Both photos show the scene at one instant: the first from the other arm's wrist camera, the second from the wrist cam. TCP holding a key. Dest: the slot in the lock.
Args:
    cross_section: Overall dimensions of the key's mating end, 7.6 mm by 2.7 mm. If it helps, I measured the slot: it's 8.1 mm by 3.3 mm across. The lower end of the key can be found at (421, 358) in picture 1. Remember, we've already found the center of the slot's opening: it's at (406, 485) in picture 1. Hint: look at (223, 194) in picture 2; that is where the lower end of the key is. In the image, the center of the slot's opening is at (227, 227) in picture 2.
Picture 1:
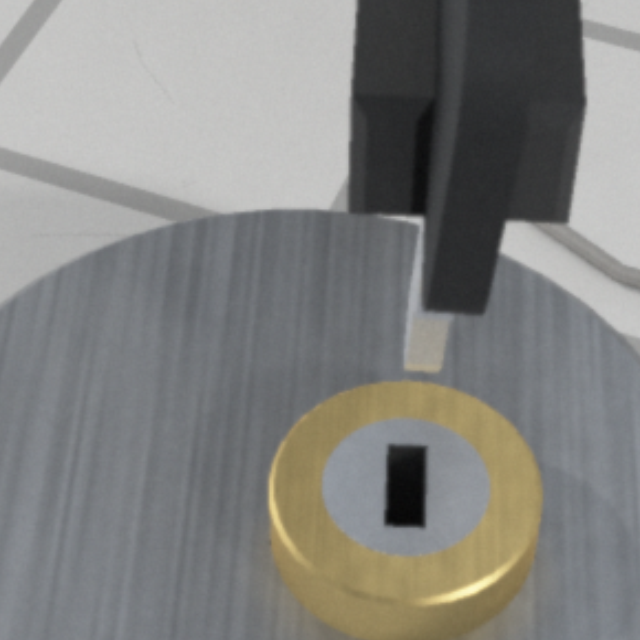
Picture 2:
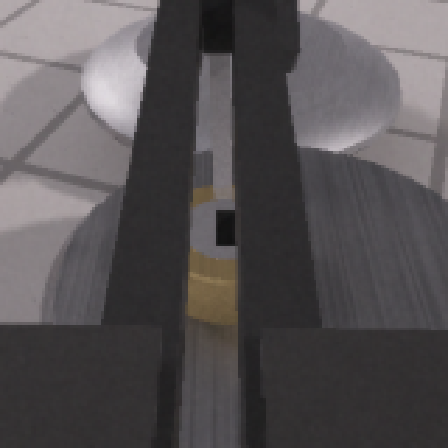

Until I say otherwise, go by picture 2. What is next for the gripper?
Swing the key's top 3.3 degrees right and 7.2 degrees closer to the camera, pivoting on its tip. Shift the key 0.6 mm right and 5.7 mm farther from the camera. Then guide it straight in.

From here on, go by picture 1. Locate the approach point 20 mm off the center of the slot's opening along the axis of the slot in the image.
(415, 325)

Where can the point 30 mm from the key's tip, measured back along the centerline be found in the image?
(464, 114)

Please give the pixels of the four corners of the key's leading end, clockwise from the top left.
(404, 345), (439, 347), (438, 372), (403, 369)

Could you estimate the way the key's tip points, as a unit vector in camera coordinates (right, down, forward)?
[-0.07, 0.49, 0.87]

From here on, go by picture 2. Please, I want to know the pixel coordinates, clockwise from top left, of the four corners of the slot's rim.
(216, 210), (237, 210), (238, 246), (215, 246)

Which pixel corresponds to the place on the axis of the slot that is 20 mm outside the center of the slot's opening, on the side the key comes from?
(230, 102)

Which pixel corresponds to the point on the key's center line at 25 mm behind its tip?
(218, 18)

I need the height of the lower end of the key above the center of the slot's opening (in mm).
9.2 mm

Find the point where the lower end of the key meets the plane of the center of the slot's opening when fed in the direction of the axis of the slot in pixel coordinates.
(222, 254)

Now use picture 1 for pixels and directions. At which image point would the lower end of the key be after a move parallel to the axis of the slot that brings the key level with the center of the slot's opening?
(416, 429)

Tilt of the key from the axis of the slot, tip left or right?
Left

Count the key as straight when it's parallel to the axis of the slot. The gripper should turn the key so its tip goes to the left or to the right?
So the tip goes to the right.

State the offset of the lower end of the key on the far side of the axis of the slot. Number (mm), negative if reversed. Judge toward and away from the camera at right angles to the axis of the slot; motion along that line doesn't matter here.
5.8

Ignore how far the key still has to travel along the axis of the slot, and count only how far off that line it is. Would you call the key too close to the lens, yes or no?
No

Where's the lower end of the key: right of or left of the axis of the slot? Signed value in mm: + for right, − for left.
0.6
